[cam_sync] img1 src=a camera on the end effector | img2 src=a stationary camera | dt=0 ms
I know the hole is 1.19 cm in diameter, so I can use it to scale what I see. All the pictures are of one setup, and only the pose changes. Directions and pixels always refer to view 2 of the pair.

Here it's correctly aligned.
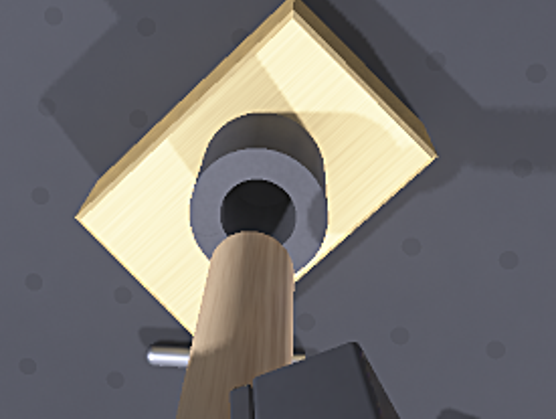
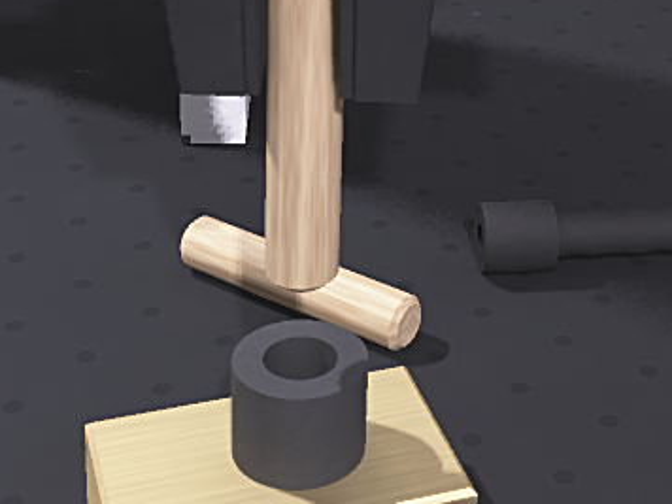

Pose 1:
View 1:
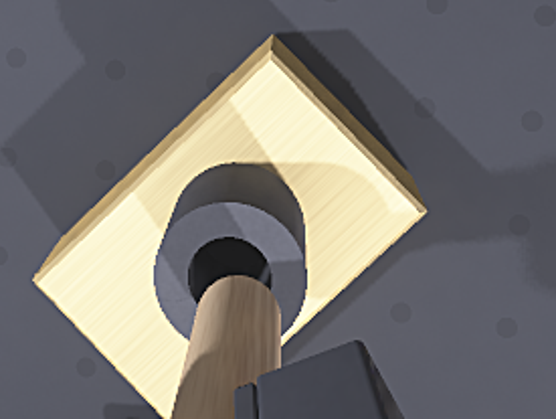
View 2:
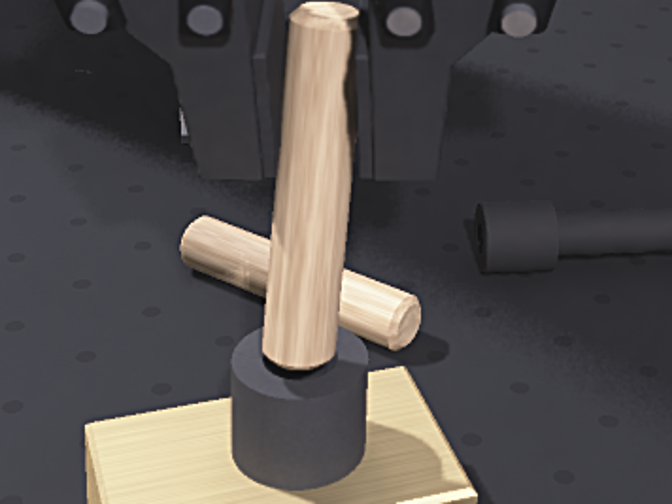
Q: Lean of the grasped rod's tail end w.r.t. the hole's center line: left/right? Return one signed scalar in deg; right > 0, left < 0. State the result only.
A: 3.7

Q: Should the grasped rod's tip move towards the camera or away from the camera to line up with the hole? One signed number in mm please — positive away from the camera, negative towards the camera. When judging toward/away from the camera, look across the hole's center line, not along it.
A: 3.8

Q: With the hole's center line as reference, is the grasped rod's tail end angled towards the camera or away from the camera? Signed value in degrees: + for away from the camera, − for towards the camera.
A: 4.6

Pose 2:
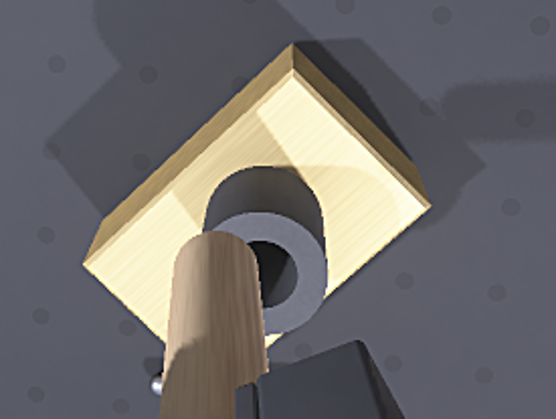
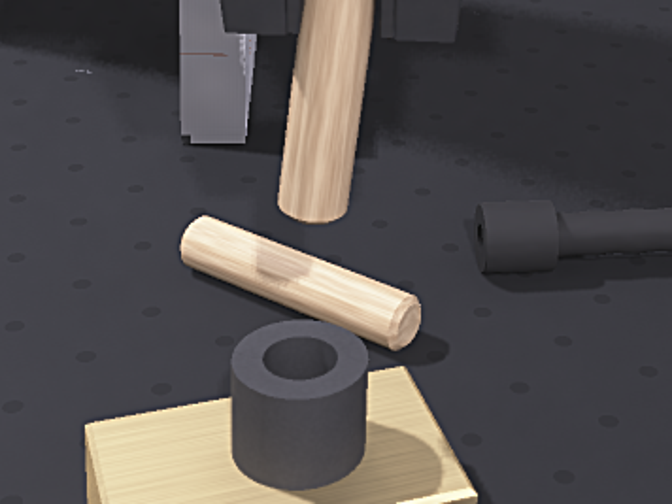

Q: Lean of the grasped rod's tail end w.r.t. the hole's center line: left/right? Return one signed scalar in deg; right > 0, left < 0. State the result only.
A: 5.5

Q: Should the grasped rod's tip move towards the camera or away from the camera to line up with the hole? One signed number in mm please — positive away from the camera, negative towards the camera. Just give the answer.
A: -14.0

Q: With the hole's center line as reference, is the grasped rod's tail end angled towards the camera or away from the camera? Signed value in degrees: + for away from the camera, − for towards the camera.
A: -1.1

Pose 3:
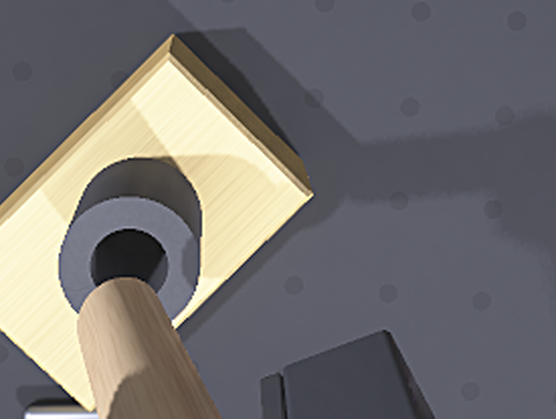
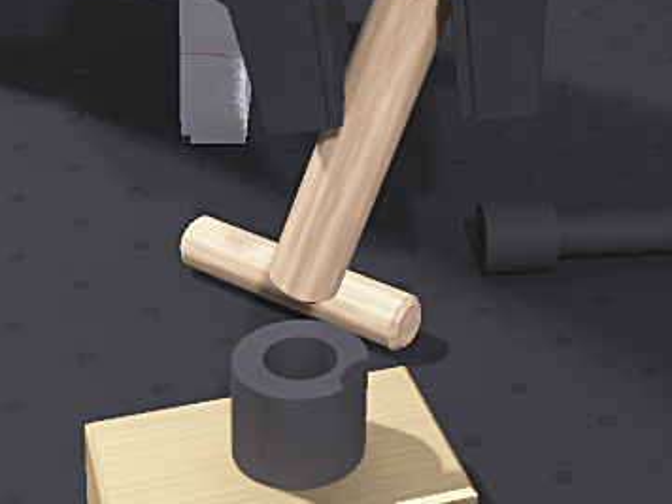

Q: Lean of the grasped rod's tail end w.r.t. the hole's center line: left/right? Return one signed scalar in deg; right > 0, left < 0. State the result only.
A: 17.4

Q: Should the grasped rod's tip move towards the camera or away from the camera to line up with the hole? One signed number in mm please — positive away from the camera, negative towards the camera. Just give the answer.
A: 0.0

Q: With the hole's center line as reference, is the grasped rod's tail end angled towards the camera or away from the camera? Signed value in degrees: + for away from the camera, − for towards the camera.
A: -3.8

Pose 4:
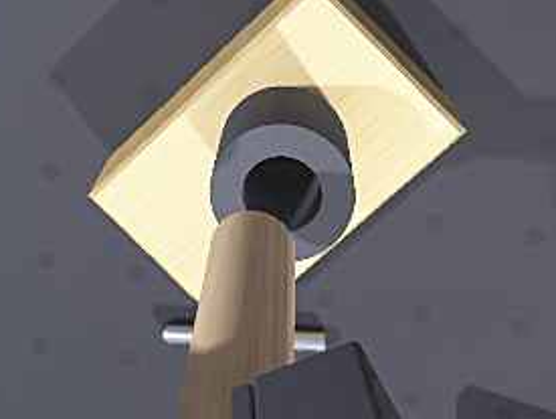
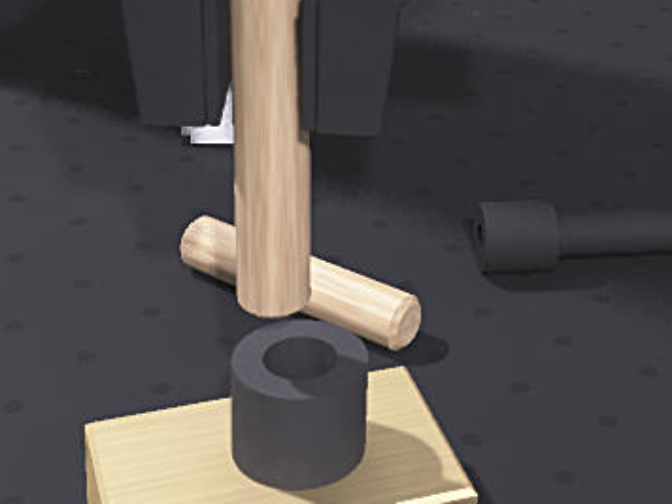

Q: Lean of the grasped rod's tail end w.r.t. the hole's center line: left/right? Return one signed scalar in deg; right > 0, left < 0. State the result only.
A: -1.3

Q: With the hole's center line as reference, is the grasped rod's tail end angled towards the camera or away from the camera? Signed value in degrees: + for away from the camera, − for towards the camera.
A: -2.5
